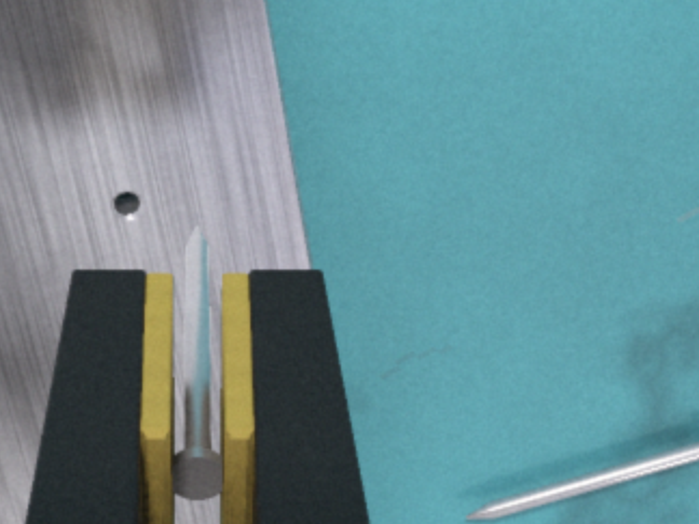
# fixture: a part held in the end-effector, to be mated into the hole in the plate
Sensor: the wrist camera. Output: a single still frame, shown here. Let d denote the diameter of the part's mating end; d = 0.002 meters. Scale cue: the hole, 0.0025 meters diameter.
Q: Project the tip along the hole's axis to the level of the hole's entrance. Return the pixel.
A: (175, 144)
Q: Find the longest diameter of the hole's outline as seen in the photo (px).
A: 26
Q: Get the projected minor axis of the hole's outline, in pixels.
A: 23
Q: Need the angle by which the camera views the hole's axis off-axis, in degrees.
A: 30
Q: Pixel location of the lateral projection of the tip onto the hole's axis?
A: (144, 292)
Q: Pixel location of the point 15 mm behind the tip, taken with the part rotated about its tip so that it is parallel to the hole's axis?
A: (222, 321)
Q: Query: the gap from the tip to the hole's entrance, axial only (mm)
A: 16
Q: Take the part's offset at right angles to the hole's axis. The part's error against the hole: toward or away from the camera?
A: Toward
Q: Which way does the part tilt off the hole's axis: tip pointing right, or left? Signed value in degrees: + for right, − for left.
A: 9
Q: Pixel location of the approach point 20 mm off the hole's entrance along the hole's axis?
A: (150, 320)
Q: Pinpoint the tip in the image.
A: (197, 226)
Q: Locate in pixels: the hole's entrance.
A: (127, 205)
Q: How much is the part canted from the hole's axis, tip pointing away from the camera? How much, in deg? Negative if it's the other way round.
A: -6
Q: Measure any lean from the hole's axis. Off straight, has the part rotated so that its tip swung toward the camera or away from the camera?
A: Toward the camera
